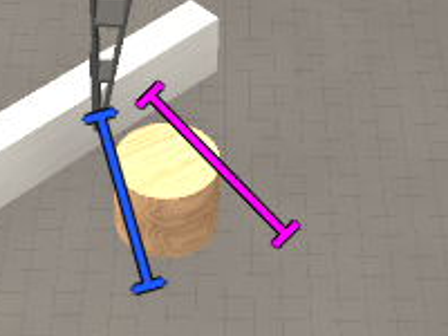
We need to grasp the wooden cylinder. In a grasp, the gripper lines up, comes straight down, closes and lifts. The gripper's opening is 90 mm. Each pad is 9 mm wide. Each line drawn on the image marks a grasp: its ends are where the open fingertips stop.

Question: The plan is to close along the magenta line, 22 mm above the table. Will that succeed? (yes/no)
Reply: no
